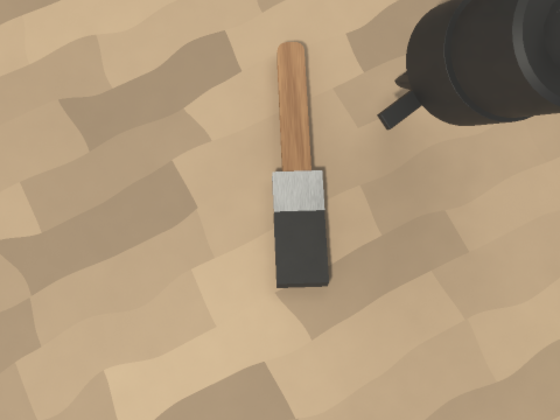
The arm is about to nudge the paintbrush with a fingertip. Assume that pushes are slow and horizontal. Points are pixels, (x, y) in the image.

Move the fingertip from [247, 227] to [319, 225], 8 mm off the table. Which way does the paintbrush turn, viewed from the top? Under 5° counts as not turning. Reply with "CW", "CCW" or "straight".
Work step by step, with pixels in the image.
In the image, it goes mostly right.
The center of mass is at [296, 173].
The push's line passes below the center of mass.
Pushing right, below the center of mass, turns it counterclockwise.
Answer: CCW
